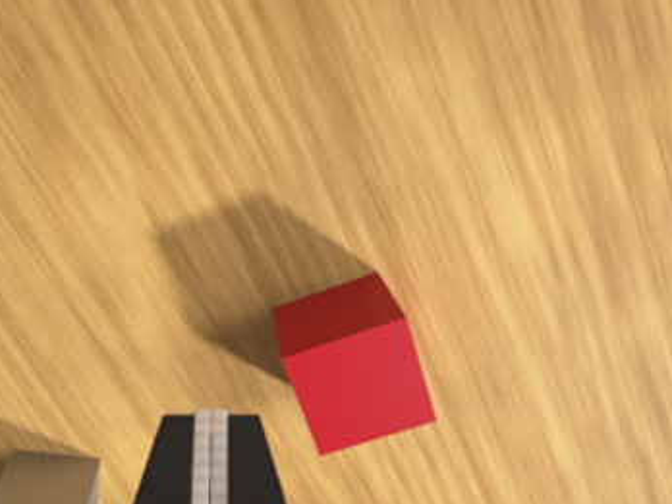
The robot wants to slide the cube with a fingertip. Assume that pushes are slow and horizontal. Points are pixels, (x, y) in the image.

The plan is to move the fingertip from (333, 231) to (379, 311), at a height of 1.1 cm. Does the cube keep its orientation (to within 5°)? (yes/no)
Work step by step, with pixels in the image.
In the image, it goes mostly down.
The center of mass is at (349, 361). Projected to the push's height, it's at (346, 353).
The push's line passes right of the center of mass.
Pushing down, right of the center of mass, turns it clockwise.
Answer: no
